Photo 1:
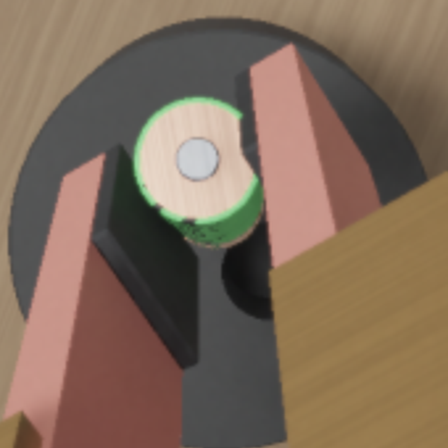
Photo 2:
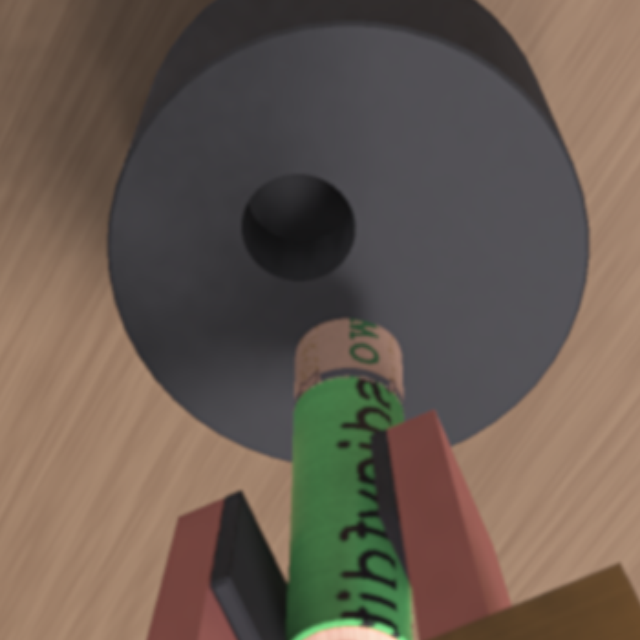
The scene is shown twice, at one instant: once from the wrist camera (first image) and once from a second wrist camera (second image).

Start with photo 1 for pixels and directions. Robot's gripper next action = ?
Tilt the grasped battery's tail end 15 degrees down in the image, pivoting on its tip. Move the grasped battery 8.6 mm right and 13.2 mm down in the image. Then slide it straight in.
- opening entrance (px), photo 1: [271, 271]
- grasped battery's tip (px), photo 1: [215, 200]
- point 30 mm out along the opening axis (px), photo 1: [278, 323]
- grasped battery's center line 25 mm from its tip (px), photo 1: [207, 182]
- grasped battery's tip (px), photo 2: [348, 357]
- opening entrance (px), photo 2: [298, 228]
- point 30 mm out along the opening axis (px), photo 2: [294, 324]
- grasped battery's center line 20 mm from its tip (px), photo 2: [348, 464]
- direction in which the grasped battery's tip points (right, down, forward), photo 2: [-0.01, -0.72, 0.70]
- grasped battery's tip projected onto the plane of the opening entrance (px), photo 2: [347, 323]
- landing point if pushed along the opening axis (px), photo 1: [216, 187]
